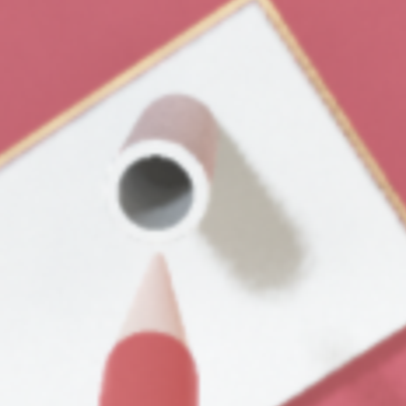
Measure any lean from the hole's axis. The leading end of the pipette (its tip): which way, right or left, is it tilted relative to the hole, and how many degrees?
Left, 2°
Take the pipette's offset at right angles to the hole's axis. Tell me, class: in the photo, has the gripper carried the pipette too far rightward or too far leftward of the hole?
It has carried it too far rightward.
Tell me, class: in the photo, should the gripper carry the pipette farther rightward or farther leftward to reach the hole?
It should carry it farther leftward.
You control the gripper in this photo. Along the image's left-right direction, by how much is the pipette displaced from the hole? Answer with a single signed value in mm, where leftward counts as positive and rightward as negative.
-2 mm
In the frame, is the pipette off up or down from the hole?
down
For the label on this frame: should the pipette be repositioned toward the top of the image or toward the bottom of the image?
Top
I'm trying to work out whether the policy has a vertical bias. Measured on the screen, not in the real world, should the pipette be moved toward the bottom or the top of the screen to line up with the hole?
Top
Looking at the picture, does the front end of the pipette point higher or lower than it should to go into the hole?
higher
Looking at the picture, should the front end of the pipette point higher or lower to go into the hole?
lower
